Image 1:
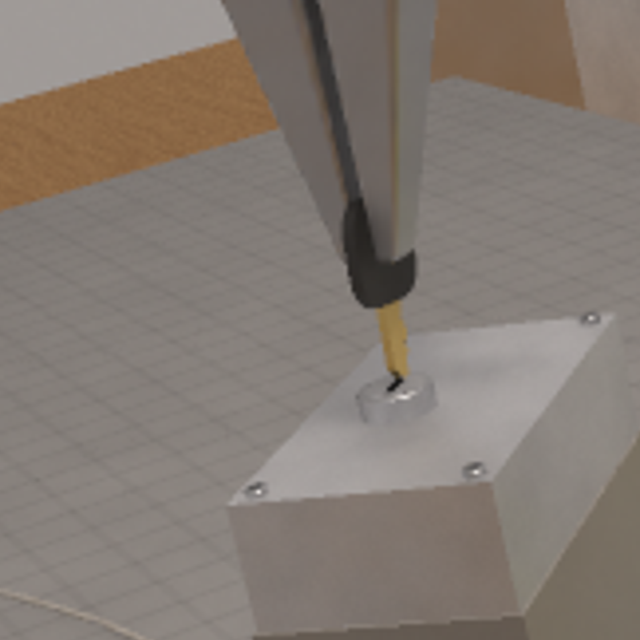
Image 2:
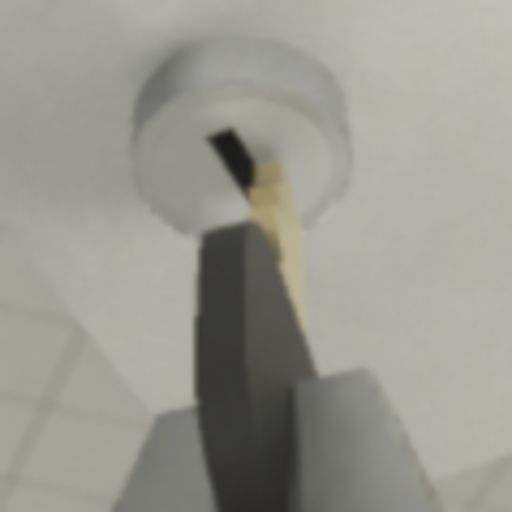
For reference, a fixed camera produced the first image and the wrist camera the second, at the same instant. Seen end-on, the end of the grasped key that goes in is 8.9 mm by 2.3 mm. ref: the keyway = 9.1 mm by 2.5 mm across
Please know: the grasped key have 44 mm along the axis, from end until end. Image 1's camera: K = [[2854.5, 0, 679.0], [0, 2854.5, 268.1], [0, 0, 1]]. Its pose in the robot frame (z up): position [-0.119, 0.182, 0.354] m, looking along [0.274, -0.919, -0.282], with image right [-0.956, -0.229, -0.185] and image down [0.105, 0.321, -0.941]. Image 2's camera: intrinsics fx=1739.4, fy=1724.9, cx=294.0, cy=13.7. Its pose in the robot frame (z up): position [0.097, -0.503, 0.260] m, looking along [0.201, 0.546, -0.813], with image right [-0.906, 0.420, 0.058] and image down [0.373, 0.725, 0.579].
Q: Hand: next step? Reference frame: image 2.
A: Swing the grasped key's tail end 2° right and 6° away from the camera, pivoting on its tip. Roll it 10° counterclockwise, as seen from its tail end. Shift the grasped key 2.5 mm left and 1.0 mm away from the camera. Then push it straight in.
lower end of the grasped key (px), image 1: x=402, y=376
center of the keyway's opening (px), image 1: x=394, y=386
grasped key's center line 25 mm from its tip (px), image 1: x=384, y=274
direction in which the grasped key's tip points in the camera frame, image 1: [0.15, 0.97, 0.18]
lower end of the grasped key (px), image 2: x=273, y=174
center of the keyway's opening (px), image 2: x=242, y=168
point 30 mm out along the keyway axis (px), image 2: x=257, y=448
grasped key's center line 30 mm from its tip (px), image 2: x=276, y=430
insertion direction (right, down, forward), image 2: [-0.06, -0.58, 0.81]
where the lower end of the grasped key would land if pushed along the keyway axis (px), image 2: x=271, y=157
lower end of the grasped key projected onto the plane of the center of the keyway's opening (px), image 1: x=404, y=385
